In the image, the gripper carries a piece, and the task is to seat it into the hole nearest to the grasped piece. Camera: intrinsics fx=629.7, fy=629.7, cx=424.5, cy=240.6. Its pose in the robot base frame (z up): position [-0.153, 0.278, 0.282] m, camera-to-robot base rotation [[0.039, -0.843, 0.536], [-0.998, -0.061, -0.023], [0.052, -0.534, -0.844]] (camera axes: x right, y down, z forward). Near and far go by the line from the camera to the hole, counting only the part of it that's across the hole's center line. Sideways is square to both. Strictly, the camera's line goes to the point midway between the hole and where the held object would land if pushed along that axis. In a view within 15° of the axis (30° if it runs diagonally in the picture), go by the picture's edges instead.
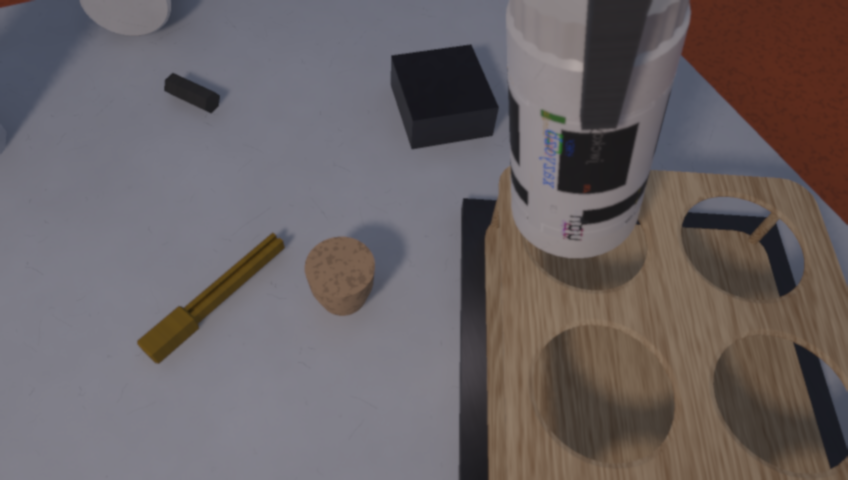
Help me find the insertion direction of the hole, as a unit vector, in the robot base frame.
[0.00, 0.00, -1.00]
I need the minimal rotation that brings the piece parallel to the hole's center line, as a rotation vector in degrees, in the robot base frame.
[11, 0, 0]
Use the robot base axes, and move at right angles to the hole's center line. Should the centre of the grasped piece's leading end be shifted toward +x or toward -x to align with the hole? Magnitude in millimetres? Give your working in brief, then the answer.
Move to the right ≈ 9.5 mm, along [-0.42, -0.91, 0.00]
Move further from the camera ≈ 1.4 mm, along [0.91, -0.42, 0.00]
x: 9.5 × -0.42 + 1.4 × 0.91 = -2.7 mm
Answer: 2.7 mm -x
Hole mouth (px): [586, 234]
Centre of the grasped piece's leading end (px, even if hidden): [573, 207]
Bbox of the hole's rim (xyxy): [525, 185, 648, 289]
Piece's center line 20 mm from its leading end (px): [577, 178]
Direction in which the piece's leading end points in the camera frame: [0.13, 0.54, 0.83]
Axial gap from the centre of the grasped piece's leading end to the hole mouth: 15.3 mm
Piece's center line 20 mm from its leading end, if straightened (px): [586, 178]
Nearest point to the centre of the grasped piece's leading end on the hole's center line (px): [596, 214]
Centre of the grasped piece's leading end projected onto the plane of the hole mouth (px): [564, 228]
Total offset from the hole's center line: 9.6 mm
